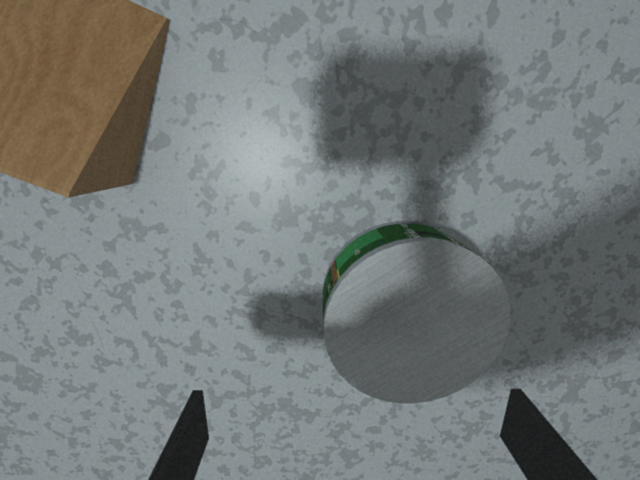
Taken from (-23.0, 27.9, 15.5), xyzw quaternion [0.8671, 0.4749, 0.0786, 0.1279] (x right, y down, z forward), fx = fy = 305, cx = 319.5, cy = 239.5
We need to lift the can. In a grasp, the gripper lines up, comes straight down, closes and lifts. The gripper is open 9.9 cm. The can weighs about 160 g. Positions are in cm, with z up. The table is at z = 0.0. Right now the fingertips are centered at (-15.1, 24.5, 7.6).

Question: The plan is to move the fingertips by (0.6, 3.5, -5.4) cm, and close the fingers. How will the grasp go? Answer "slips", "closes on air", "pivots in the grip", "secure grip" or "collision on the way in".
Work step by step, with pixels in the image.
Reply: Open fingertips: (308, 297) and (509, 297)
Their height above the table: 2.2 cm
Way in: clear.
The fingers overlap it by 1.3 cm from their tips.
Width at the pads: 8.4 cm
Once gripped, the pads press on it head-on.
Weight: about 160 g
Center of mass: (405, 309), 0.9 cm horizontally from the middle of where it's gripped
The pads can hold that.
Answer: secure grip
